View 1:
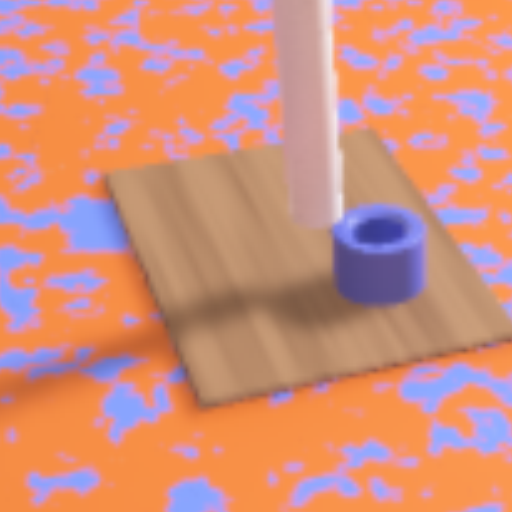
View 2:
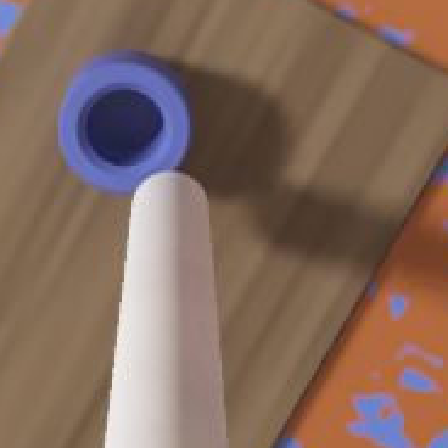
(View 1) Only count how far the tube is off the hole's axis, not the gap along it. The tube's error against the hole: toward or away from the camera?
Away

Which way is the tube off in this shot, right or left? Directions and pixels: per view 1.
It's off to the left.
